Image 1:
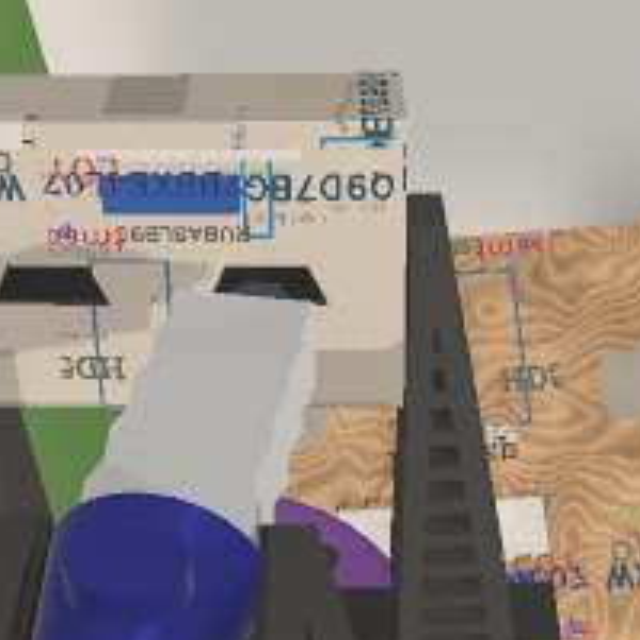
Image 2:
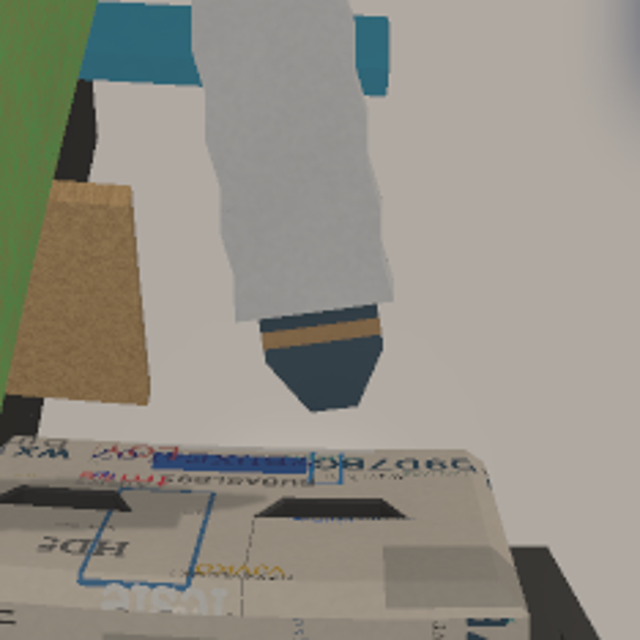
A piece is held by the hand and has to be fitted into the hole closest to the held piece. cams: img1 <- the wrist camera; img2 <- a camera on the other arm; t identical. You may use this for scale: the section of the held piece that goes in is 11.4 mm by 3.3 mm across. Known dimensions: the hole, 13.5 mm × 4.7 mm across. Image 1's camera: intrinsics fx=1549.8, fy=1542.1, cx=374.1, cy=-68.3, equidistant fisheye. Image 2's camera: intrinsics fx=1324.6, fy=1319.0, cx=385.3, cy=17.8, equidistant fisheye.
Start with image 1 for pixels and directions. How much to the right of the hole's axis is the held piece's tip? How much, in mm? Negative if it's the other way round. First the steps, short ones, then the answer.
Tip at (264, 287), hole at (266, 285)
Gap along the axis ≈ 8.8 mm
Pushed straight in, it lands at (266, 250)
Its miss has a component of 1.9 px to the left
Scale that way ≈ 8.52 px/mm
Offset = 1.9 / 8.52 = 0.2 mm
Answer: -0.2
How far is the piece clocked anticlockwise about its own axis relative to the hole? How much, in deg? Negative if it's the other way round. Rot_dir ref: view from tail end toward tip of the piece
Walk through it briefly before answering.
Across its tip, its midline runs from (245, 285) to (284, 289)
Matched to the hole, that would run from (245, 286) to (284, 289)
So it's rolled about 1° clockwise
Answer: -1
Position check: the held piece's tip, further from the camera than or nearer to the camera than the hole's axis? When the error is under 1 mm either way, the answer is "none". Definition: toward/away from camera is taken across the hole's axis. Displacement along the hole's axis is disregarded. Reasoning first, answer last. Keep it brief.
Image 1: tip at (264, 287), hole at (266, 285)
Image 2: tip at (334, 407), hole at (332, 508)
Let g be the gap along the axis, d the offset away from image 1's camera, and s the offset to the right in image 1
s ≈ -0.2 mm
In image 1 it looks 0.2 mm out along the axis: 0.5 g + 0.86 d = 0.2
In image 2 it looks 10.0 mm out along the axis: 0.93 g - 0.36 d - 0.03 s = 10.0
Solving: g = 8.8 mm, d = -4.9 mm
Answer: nearer
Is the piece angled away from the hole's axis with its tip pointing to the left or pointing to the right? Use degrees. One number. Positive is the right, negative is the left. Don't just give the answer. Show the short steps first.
Tip at (264, 287)
50 mm back along its center line: (157, 574)
If it were straight, that would be at (252, 580)
The difference has a component of 95.7 px to the left
At about 11.9 px/mm, that's 95.7 / 11.9 = 8.0 mm
Its tail end leans asin(8.0 / 50) = 9° that way, so its tip points to the right
Answer: 9
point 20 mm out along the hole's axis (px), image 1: (262, 378)
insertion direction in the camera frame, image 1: [-0.04, -0.29, 0.96]
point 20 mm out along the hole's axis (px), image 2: (333, 308)
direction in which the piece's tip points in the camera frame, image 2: [0.15, 0.99, 0.01]
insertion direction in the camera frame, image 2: [-0.02, 1.00, 0.00]
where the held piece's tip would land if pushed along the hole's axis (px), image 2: (333, 490)
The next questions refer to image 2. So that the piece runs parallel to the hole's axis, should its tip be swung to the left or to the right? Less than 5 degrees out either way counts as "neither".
left
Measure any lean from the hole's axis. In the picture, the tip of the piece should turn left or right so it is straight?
left
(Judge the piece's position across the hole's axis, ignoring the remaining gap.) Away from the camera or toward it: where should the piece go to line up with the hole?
Toward it
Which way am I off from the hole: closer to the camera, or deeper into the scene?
Deeper into the scene.
